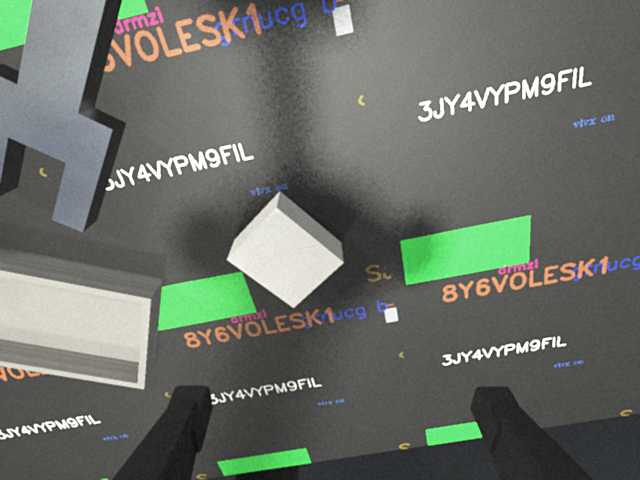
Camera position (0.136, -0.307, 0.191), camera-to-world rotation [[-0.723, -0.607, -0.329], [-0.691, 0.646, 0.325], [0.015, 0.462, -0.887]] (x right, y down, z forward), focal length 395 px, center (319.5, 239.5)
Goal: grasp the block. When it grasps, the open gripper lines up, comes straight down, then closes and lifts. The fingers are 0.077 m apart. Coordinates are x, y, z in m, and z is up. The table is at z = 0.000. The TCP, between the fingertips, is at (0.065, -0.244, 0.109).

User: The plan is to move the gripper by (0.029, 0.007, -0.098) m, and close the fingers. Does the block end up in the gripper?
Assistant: No

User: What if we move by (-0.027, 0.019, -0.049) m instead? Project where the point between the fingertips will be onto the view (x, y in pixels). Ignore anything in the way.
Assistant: (347, 359)

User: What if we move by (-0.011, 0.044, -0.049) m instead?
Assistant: (283, 371)

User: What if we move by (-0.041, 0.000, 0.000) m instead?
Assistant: (430, 456)

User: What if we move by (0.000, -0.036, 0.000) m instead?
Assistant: (438, 328)

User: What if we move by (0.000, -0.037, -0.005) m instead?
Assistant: (435, 313)

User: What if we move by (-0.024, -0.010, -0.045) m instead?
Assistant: (393, 321)

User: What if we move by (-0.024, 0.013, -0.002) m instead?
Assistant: (365, 448)

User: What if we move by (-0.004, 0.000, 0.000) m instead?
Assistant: (353, 404)
